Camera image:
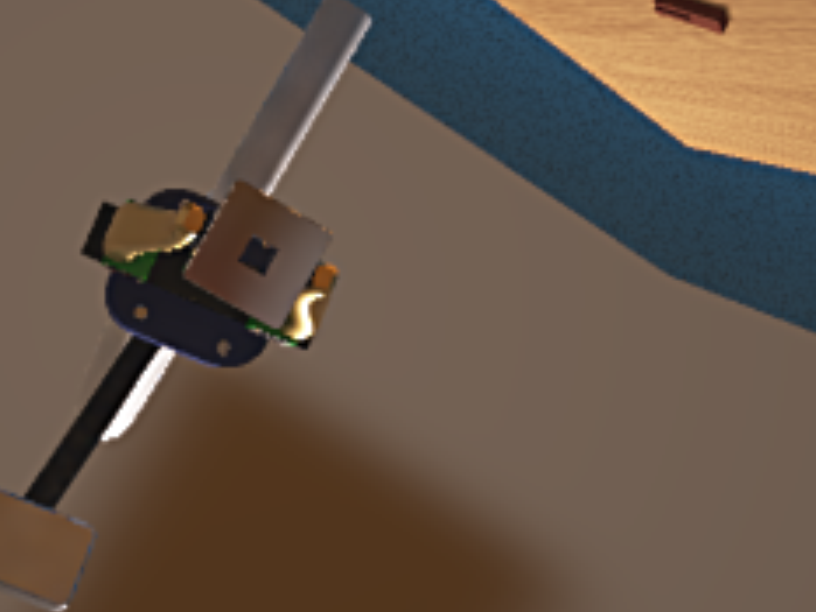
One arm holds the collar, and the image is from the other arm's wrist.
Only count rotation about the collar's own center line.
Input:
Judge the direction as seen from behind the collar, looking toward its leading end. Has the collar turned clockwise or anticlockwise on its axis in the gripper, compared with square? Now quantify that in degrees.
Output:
Anticlockwise, 6°

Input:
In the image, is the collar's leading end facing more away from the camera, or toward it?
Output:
Toward

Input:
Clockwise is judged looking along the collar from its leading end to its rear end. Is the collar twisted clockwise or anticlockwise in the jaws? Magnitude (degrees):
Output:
Clockwise, 6°
